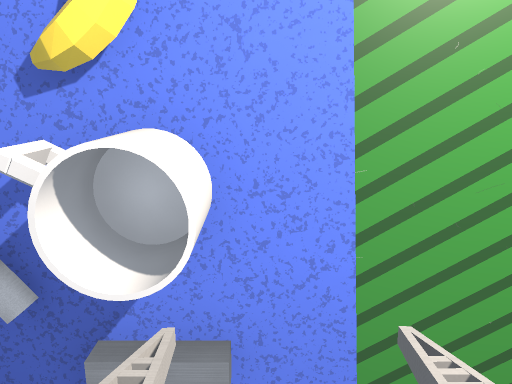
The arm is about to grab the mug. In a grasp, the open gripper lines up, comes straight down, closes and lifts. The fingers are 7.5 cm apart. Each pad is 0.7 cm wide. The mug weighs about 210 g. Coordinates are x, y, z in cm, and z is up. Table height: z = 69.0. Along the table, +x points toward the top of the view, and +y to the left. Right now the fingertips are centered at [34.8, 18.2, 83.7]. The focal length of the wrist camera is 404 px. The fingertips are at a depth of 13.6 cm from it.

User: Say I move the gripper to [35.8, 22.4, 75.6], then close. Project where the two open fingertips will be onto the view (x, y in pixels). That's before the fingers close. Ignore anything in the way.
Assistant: [125, 230] and [267, 229]

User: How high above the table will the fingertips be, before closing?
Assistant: 6.6 cm

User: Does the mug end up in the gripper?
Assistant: Yes.

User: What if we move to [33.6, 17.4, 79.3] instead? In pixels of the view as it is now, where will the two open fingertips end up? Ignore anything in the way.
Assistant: [213, 302] and [379, 301]

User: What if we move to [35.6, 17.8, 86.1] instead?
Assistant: [172, 359] and [446, 357]
